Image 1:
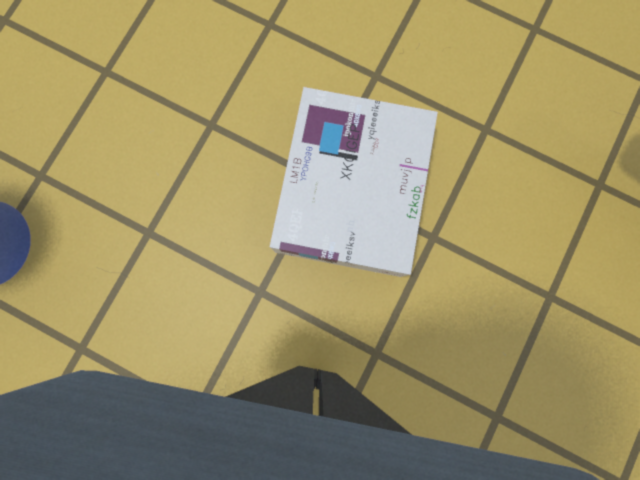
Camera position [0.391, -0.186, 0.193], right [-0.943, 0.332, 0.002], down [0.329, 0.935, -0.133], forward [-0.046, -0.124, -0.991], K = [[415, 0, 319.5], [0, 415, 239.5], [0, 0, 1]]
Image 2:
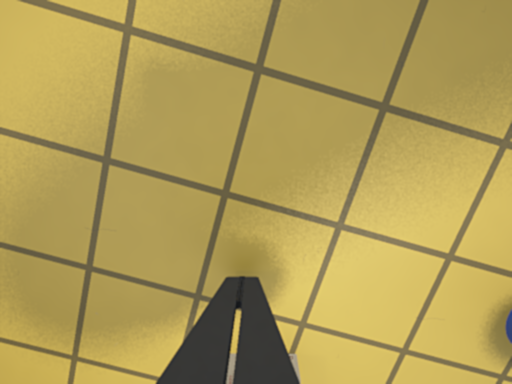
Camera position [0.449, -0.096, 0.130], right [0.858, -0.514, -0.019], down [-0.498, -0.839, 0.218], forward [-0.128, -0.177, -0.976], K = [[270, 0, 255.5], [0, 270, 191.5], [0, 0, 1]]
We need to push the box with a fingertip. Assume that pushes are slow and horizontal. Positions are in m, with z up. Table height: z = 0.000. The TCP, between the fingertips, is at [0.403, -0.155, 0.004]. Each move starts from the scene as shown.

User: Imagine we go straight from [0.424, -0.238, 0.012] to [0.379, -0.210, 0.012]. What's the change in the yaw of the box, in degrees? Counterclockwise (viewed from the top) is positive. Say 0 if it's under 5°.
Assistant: 28

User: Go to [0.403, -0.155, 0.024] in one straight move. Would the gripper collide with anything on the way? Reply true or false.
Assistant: false

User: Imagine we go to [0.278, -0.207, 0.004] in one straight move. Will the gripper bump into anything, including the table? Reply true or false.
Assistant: true
